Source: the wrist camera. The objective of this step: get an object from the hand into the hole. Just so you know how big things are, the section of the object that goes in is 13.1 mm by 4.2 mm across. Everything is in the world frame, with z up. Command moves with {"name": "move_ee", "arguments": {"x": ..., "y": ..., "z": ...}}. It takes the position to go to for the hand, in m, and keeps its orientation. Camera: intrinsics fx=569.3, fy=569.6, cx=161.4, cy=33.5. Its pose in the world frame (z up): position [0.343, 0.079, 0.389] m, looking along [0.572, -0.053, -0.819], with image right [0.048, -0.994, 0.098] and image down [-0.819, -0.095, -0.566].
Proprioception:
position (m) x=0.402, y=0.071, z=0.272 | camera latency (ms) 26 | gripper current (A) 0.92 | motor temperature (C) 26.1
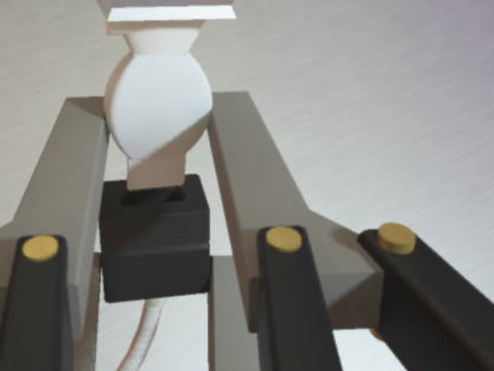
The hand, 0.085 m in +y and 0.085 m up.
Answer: {"name": "move_ee", "arguments": {"x": 0.402, "y": 0.156, "z": 0.357}}
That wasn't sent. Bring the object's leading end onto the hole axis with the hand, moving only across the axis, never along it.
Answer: {"name": "move_ee", "arguments": {"x": 0.405, "y": 0.072, "z": 0.270}}
